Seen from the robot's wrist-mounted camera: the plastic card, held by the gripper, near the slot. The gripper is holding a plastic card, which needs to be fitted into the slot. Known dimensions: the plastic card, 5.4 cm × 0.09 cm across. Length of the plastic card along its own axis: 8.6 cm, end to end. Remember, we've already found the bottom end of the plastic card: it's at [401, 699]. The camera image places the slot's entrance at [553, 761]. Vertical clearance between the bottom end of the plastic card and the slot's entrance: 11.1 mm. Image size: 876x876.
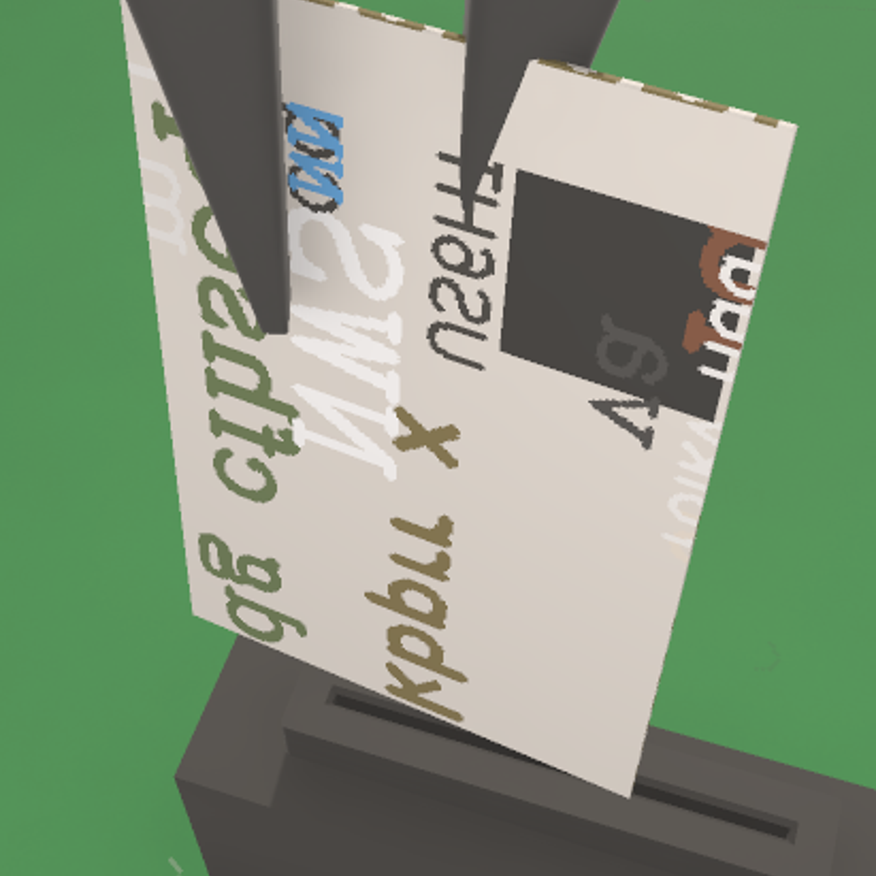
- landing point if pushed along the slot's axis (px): [405, 743]
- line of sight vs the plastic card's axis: 33.8°
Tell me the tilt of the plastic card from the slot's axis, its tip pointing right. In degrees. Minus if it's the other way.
-3.1
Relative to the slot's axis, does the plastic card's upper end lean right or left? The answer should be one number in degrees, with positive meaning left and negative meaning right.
-3.1
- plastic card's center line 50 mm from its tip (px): [415, 382]
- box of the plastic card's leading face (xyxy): [203, 614, 619, 794]
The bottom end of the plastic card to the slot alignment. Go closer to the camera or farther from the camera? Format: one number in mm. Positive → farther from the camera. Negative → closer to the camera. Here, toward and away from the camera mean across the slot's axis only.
-2
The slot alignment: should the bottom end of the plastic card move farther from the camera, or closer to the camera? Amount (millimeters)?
closer, 2 mm
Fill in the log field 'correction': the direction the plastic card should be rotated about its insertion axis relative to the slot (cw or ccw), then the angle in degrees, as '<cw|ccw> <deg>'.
ccw 6.9
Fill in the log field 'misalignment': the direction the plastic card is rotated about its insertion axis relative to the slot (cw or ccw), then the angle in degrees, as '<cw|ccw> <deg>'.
cw 6.9
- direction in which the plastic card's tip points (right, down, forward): [-0.01, 0.71, 0.71]
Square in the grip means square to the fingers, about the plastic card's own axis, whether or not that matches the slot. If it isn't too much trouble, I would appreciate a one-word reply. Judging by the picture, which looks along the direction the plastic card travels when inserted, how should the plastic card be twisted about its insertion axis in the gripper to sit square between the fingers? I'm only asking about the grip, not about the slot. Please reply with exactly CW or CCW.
CCW
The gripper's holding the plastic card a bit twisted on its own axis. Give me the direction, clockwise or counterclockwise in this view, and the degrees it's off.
Clockwise, 25.9°
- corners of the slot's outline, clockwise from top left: [342, 693], [783, 823], [781, 835], [338, 703]
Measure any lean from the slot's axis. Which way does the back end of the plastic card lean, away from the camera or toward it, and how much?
Away from the camera, 7.0 degrees.
